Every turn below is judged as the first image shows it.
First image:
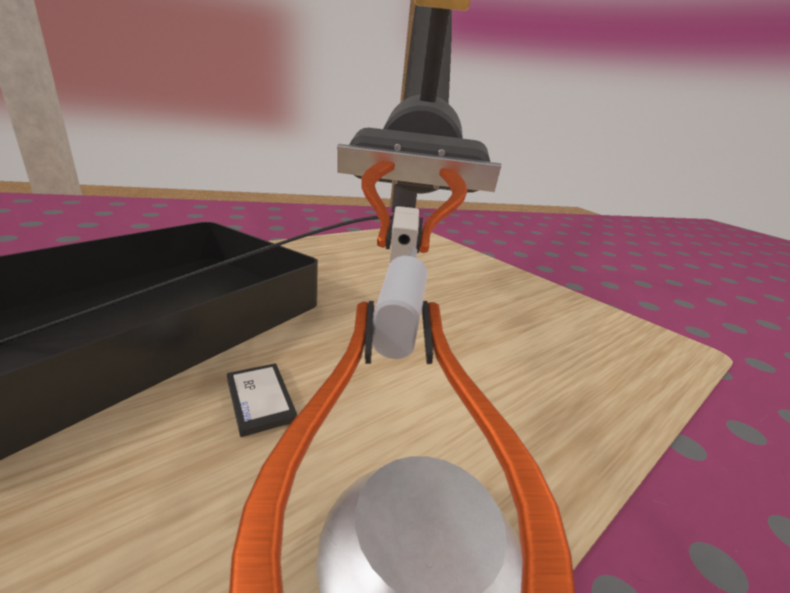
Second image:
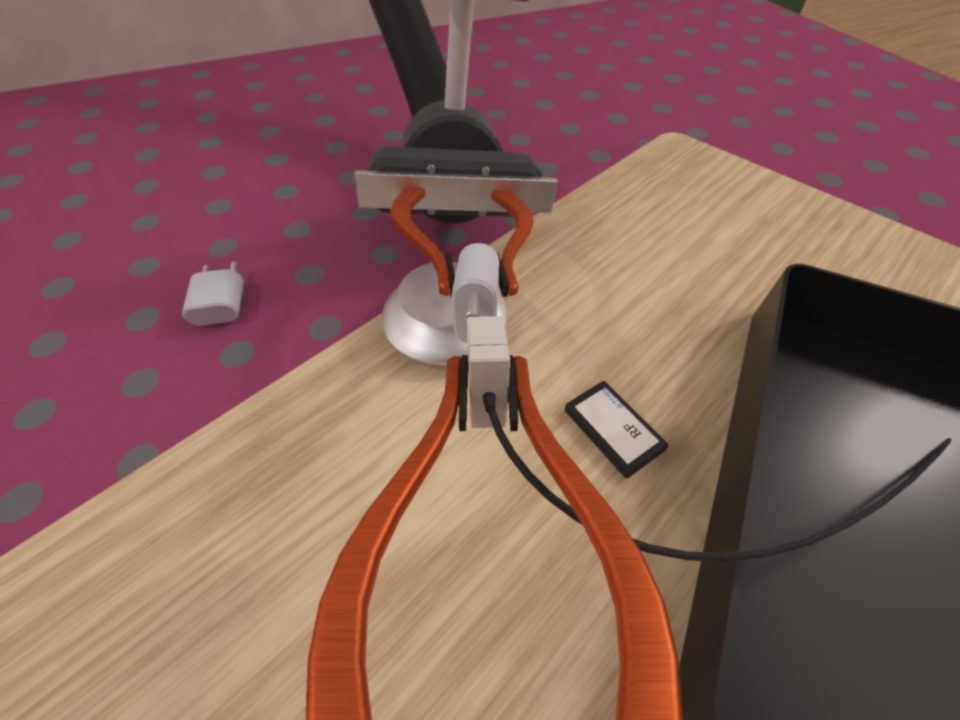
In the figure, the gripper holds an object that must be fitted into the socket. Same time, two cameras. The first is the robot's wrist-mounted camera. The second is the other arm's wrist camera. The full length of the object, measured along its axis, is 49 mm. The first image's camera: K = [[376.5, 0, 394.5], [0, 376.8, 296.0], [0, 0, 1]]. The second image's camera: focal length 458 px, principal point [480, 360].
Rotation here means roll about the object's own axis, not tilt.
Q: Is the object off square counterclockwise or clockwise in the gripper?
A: clockwise

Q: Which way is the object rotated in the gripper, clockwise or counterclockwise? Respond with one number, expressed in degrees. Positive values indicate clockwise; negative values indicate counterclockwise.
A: 5

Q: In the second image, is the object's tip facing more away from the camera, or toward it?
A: toward
